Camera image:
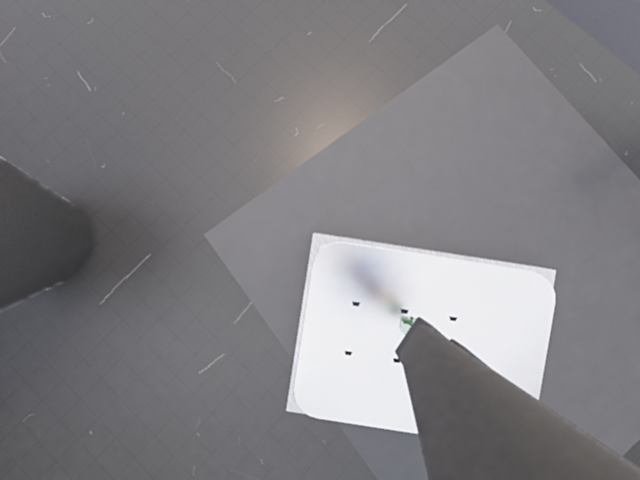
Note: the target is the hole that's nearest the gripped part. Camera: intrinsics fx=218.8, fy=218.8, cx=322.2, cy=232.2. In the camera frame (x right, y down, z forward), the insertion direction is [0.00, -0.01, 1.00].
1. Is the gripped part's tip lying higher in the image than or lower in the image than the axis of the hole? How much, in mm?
Lower, 3.3 mm

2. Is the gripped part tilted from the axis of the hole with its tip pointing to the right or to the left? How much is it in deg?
Left, 1.5 degrees

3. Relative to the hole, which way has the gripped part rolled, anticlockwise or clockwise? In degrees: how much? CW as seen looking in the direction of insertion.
Hard to tell from this view: probably between 29.0 degrees clockwise and 4.0 degrees anticlockwise. I'd look again from closer, or from another side.

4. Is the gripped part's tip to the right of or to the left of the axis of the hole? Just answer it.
Left

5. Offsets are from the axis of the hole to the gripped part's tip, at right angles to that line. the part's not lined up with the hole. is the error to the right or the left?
to the left
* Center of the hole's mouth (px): x=404, y=311
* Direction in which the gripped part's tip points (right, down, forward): [-0.02, 0.01, 1.00]
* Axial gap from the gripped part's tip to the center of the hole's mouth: 0.2 mm
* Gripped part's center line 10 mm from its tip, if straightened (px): x=408, y=324
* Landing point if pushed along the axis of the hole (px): x=401, y=316
